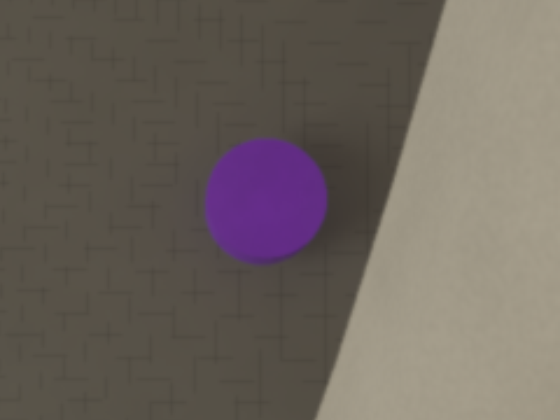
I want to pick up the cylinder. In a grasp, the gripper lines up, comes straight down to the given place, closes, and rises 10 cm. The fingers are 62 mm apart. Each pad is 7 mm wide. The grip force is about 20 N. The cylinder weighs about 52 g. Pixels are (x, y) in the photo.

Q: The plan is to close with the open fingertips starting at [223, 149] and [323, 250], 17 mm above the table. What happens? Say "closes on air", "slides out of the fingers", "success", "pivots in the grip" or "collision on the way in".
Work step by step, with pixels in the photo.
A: Way in: clear.
The fingers overlap it by 11 mm from their tips.
Width at the pads: 50 mm
Once gripped, the pads press on it head-on.
Weight: about 52 g
Center of mass: [264, 203], 4 mm horizontally from the middle of where it's gripped
The pads can hold that.
Answer: success
